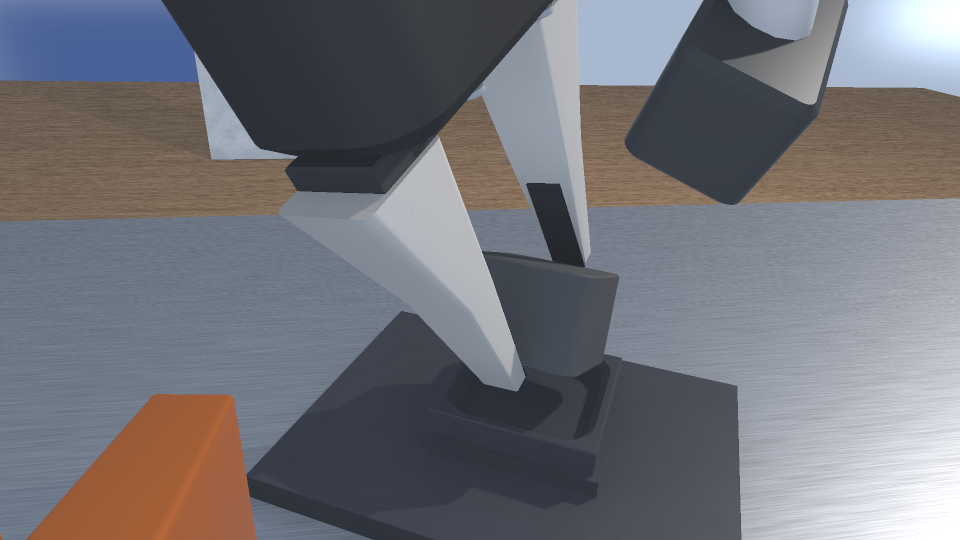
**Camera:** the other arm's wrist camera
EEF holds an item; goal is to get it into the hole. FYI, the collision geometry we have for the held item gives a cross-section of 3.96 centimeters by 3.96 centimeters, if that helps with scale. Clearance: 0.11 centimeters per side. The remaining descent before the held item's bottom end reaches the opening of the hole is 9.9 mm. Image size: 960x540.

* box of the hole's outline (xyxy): [446, 334, 607, 440]

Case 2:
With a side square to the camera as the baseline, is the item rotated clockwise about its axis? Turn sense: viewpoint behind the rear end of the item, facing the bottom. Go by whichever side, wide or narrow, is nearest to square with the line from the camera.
yes

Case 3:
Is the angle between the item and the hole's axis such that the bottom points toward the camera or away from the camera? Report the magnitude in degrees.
22.4° toward

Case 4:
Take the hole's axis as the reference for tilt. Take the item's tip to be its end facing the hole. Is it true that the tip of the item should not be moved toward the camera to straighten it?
Yes
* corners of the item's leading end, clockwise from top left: (447, 345), (498, 333), (603, 361), (569, 380)
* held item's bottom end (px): (529, 354)
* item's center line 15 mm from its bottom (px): (538, 307)
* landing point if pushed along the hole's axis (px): (526, 379)

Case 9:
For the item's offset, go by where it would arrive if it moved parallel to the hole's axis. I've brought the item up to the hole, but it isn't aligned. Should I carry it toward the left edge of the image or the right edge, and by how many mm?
The right edge, 2 mm

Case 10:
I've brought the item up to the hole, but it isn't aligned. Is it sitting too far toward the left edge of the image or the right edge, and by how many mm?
The left edge, 2 mm
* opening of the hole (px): (531, 381)
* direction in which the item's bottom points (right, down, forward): [-0.18, 0.98, 0.09]

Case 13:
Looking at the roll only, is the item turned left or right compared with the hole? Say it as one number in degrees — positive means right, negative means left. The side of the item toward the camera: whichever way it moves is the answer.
-8.2

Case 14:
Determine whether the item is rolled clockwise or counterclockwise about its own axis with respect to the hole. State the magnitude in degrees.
8.2° clockwise
